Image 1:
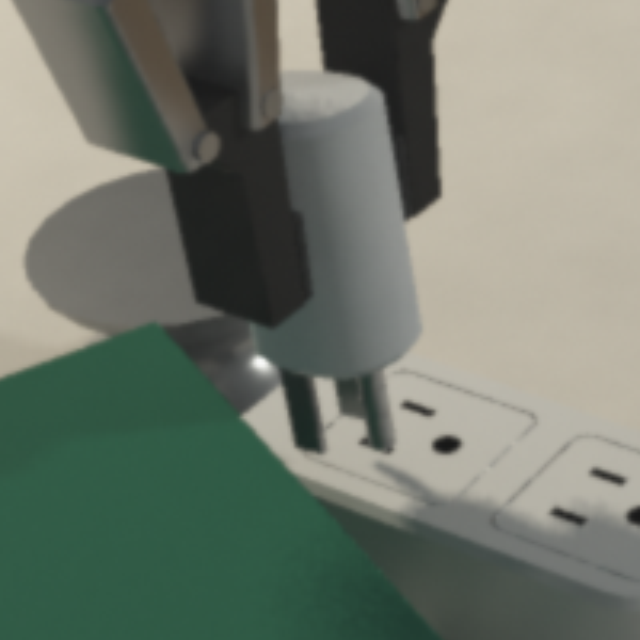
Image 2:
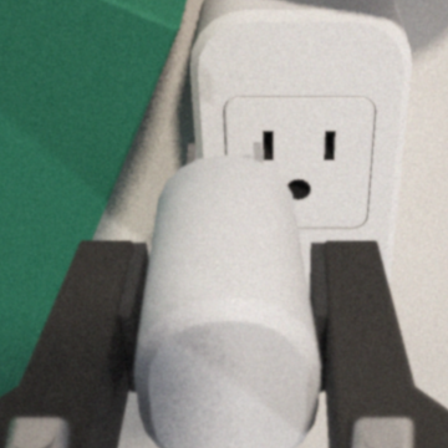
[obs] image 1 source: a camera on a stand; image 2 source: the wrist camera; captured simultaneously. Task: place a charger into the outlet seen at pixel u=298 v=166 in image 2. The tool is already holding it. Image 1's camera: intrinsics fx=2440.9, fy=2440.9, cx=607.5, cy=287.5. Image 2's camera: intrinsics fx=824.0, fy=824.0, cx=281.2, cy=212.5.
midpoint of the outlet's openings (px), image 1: (420, 435)
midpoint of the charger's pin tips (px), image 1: (357, 439)
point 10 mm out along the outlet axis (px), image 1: (415, 390)
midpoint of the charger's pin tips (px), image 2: (226, 179)
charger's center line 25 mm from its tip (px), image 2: (227, 243)
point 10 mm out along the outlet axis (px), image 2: (299, 193)
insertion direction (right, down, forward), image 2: [0.00, -0.59, 0.81]
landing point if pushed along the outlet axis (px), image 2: (228, 158)
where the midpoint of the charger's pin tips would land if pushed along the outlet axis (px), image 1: (361, 476)
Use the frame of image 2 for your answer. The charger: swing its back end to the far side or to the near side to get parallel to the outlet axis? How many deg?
7° to the far side
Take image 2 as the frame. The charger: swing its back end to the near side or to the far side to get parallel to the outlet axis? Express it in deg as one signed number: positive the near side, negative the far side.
-7
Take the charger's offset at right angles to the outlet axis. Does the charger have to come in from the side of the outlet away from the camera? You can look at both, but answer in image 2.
No
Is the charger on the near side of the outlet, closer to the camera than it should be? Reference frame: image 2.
Yes
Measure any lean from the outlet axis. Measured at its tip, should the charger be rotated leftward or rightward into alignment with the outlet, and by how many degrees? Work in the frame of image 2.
Rightward, 3°
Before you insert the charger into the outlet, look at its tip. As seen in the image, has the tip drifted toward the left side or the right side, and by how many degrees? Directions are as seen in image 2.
The left side, 3 degrees
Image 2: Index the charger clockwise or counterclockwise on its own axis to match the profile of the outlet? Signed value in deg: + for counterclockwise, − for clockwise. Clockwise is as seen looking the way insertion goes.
0
